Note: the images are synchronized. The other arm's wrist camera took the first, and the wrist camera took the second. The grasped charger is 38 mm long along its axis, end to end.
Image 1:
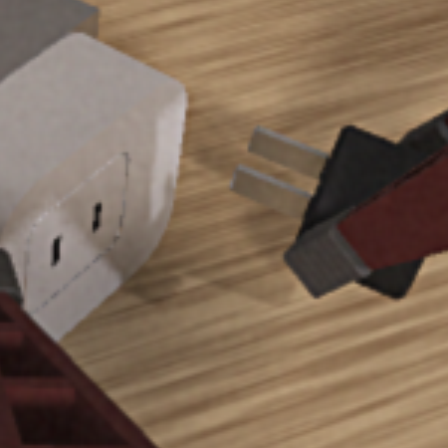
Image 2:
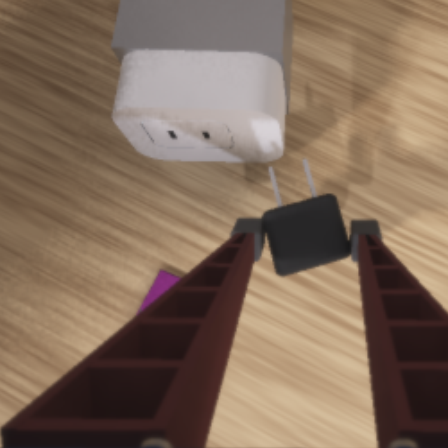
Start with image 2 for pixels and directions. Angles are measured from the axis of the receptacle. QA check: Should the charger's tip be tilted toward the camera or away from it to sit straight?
The tip should be tilted 6° away from the camera.
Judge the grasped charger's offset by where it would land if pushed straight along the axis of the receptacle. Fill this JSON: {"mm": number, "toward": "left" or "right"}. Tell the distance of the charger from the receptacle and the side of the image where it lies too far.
{"mm": 36.7, "toward": "right"}
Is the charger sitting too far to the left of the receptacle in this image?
No
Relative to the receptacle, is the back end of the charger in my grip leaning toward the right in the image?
Yes
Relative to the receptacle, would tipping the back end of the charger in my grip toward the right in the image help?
No
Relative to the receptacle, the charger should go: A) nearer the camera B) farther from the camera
B
